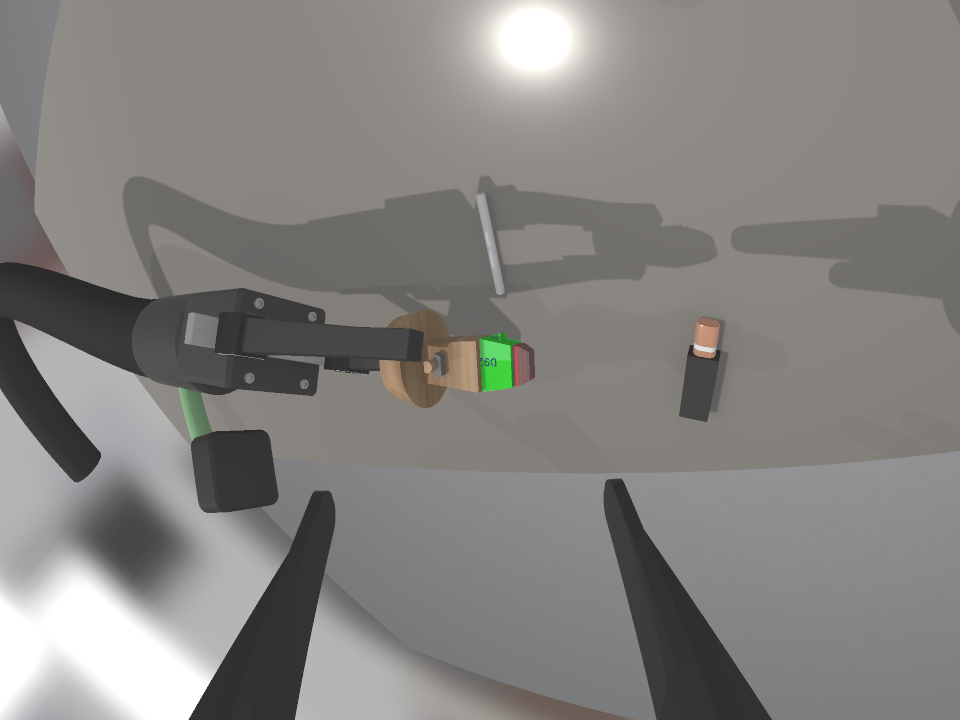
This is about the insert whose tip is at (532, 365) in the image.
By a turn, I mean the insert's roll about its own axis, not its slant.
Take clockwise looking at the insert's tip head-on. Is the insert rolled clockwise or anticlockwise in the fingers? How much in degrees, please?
Anticlockwise, 18°
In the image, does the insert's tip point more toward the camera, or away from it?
Toward
